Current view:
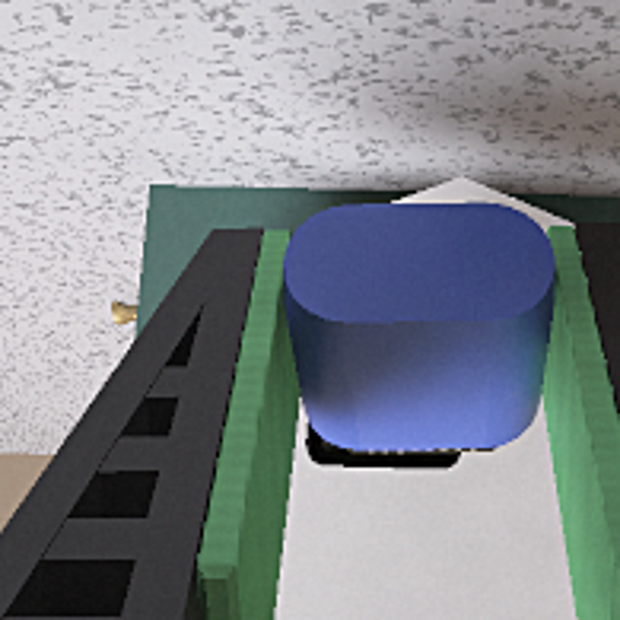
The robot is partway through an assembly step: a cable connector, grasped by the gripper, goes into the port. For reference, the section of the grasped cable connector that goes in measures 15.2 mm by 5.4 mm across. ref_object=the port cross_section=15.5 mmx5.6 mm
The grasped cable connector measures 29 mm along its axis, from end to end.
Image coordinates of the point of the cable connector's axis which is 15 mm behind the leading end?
(420, 350)
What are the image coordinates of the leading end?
(421, 425)
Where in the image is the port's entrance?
(383, 438)
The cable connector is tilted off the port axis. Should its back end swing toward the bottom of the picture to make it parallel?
yes
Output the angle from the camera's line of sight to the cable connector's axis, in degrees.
23.6
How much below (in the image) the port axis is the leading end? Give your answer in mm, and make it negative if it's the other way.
-0.3
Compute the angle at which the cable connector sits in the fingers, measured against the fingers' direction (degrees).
61.8
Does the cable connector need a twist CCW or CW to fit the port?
It needs a 2.4° twist CW.
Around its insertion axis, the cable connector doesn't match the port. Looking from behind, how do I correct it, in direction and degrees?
Clockwise by 2.4°
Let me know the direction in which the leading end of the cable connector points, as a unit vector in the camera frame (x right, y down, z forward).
[0.03, 0.62, 0.79]
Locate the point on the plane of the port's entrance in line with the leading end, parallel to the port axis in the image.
(421, 435)
